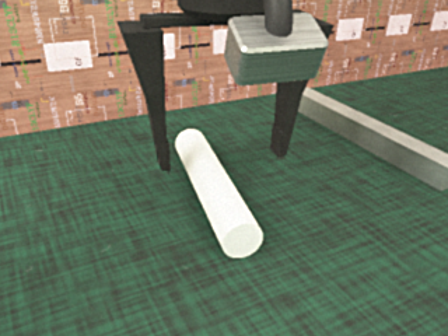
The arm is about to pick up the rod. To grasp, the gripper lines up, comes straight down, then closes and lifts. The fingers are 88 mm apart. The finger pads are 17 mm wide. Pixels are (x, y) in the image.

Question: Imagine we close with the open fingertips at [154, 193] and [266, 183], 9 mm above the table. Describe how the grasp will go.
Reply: It's held firmly, and lifts cleanly.
